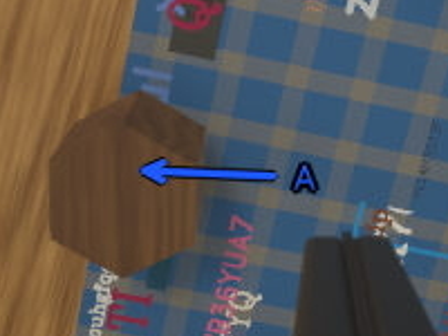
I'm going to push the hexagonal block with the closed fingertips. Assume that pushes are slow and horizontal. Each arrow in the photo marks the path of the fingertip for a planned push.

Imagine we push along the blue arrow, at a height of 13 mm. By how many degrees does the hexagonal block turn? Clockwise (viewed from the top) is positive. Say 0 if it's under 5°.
0
